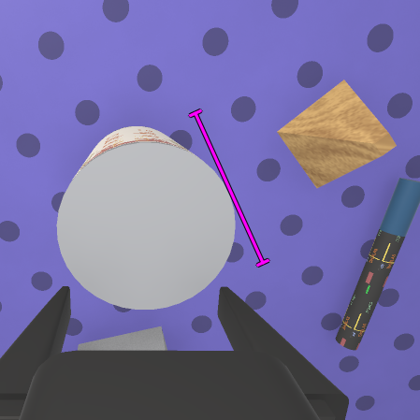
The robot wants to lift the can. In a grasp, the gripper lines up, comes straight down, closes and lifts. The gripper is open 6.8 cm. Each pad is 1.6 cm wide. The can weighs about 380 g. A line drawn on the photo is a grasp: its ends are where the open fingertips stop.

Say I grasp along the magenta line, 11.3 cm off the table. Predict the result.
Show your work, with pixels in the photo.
Open fingertips: [195, 113] and [262, 262]
Way in: clear.
Between the pads: nothing. They close 0.3 cm short of it.
Answer: The fingers miss it, and close on air.
